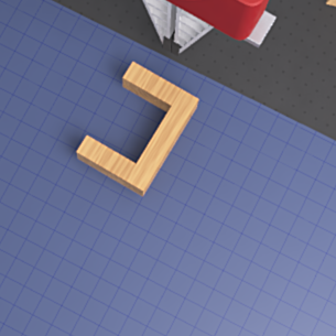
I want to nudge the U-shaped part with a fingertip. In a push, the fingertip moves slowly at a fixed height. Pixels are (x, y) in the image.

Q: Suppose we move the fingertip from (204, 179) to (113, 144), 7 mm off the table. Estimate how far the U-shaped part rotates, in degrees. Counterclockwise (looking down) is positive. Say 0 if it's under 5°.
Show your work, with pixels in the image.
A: In the image, it goes mostly left.
The center of mass is at (145, 133).
The push's line passes below the center of mass.
Pushing left, below the center of mass, turns it clockwise.
Answer: -41
